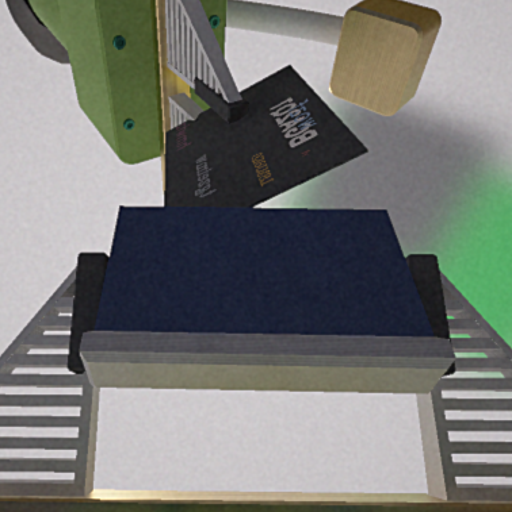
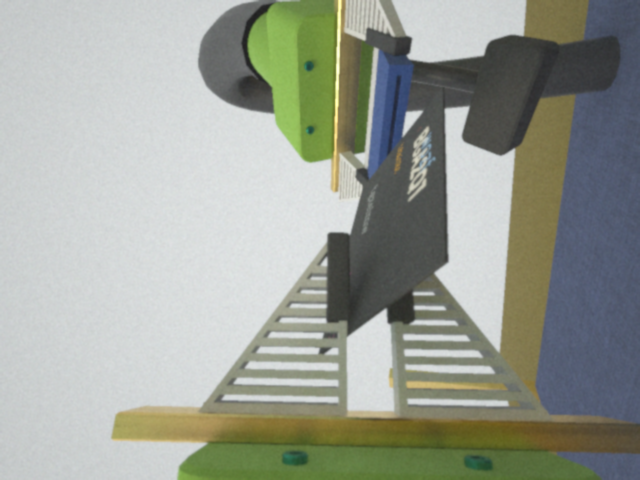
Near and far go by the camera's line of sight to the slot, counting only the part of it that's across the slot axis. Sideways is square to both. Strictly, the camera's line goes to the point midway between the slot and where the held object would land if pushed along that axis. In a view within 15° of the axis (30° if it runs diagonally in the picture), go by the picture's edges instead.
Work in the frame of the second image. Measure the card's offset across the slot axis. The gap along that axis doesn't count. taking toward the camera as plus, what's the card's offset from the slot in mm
+1.3 mm
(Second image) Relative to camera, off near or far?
Near
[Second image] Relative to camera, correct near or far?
Far
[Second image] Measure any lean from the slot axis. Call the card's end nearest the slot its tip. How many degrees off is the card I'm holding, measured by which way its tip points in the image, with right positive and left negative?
13°
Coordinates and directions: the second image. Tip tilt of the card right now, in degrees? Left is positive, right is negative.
-13°
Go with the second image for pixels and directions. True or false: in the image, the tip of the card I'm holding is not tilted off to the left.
True
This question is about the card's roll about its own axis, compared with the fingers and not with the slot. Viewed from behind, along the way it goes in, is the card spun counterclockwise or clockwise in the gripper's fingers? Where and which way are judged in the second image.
clockwise
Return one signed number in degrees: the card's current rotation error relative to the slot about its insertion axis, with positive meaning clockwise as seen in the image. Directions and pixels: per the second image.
28
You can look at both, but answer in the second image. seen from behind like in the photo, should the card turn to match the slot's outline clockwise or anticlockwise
anticlockwise
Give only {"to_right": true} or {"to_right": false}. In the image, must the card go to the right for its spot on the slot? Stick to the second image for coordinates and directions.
{"to_right": false}
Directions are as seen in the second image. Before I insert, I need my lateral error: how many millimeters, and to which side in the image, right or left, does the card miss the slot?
2.9 mm, right
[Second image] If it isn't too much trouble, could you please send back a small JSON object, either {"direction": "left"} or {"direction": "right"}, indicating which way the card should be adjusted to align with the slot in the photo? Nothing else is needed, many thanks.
{"direction": "left"}
